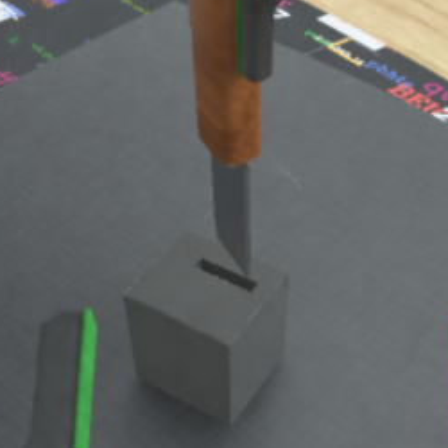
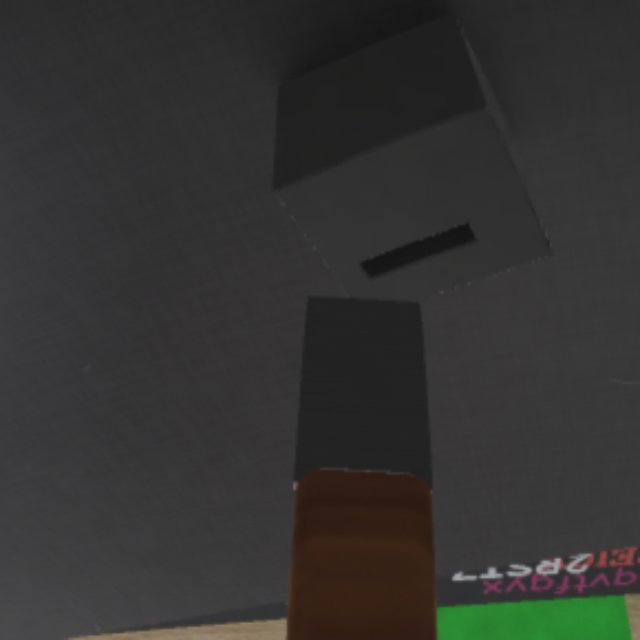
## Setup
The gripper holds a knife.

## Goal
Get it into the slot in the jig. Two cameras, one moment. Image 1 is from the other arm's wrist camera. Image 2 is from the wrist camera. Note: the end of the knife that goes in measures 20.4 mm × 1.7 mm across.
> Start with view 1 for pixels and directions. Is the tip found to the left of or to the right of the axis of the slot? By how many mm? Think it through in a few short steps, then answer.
Tip at (232, 257), slot at (225, 274)
Gap along the axis ≈ 20.1 mm
Pushed straight in, it lands at (233, 299)
Its miss has a component of 7.5 px to the right
Scale that way ≈ 2.94 px/mm
Offset = 7.5 / 2.94 = 2.6 mm
=> Right, 2.6 mm

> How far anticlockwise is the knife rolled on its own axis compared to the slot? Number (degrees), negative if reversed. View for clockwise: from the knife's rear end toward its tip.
-30

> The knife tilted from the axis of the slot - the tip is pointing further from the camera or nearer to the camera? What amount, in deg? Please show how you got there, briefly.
If it were straight, the knife would be seen about 45° from end-on
It's seen about 42° from end-on
Its rear end leans 45 - 42 = 3° nearer to the camera, so its tip points further from the camera
=> Further, 3 deg

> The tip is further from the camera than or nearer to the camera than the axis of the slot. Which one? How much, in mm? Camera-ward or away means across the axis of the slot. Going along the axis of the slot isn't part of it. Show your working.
View 1: tip at (232, 257), slot at (225, 274)
View 2: tip at (363, 300), slot at (418, 251)
Let g be the gap along the axis, d the offset away from view 1's camera, and s the offset to the right in view 1
s ≈ 2.5 mm
In view 1 it looks 5.4 mm out along the axis: 0.7 g + 0.72 d = 5.4
In view 2 it looks -10.9 mm across the axis (right is positive): 0.77 d - 0.64 s = -10.9
Solving: g = 20.1 mm, d = -12.1 mm
=> Nearer, 12.1 mm

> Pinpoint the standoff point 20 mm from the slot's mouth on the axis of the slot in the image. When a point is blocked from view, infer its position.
(224, 231)

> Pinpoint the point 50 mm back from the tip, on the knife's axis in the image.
(228, 133)

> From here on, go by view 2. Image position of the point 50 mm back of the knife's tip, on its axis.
(363, 515)

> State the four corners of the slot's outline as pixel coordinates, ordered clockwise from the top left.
(359, 263), (468, 223), (477, 240), (370, 279)

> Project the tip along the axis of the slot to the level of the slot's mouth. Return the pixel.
(359, 236)

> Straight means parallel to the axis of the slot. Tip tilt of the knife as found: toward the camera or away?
As found, the tip is tilted 3° away from the camera.

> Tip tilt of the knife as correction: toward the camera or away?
As correction, the tip should be tilted 3° toward the camera.
